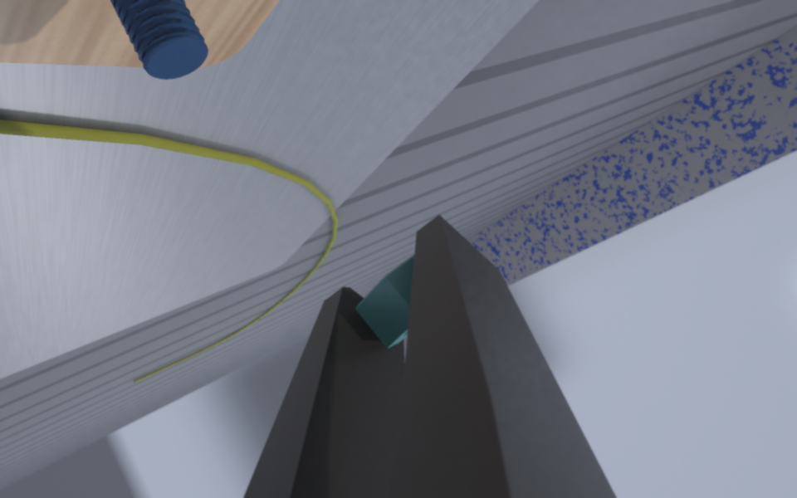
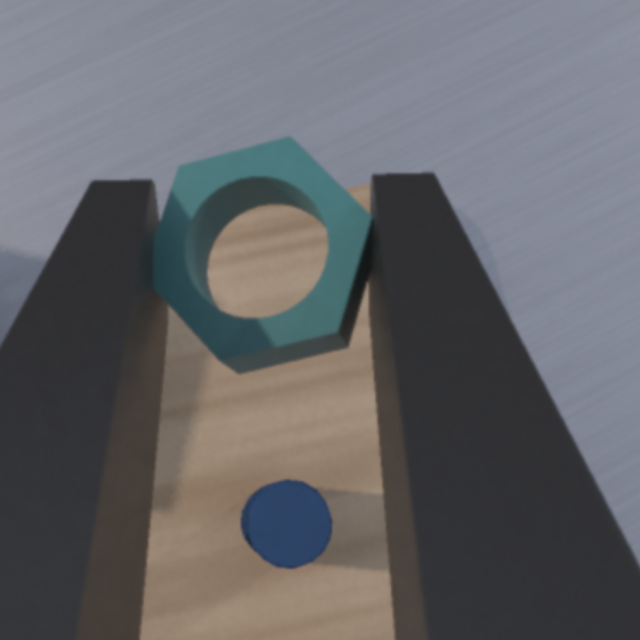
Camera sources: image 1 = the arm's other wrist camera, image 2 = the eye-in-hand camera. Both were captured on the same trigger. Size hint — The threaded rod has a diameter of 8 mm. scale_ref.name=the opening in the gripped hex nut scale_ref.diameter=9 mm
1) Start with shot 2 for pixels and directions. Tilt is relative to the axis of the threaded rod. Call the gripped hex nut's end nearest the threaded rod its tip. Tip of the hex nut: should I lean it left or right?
Left.
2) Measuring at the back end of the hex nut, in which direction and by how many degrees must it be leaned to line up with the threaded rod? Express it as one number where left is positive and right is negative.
-12°
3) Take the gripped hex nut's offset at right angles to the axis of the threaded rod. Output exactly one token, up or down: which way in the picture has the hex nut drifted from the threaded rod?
up
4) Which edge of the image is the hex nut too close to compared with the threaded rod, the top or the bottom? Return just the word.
top
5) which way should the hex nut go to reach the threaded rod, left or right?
right
